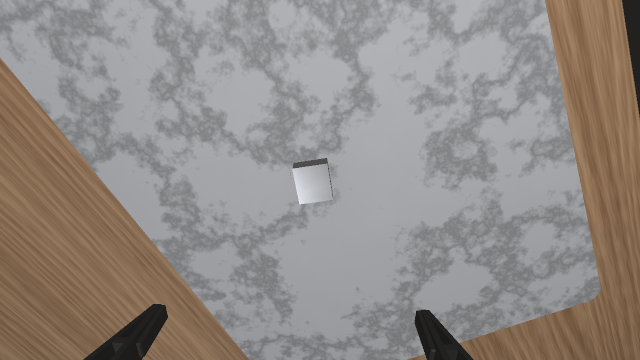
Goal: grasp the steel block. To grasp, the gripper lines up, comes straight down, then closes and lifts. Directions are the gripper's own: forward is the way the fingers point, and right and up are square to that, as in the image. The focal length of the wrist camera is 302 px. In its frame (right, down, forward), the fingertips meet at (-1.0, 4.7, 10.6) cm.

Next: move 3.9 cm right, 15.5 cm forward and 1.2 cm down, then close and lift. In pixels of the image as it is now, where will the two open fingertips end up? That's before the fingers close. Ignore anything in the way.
(304, 179) and (408, 181)

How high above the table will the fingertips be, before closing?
0.6 cm

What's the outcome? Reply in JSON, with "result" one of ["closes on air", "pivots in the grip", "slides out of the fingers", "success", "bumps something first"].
{"result": "bumps something first"}
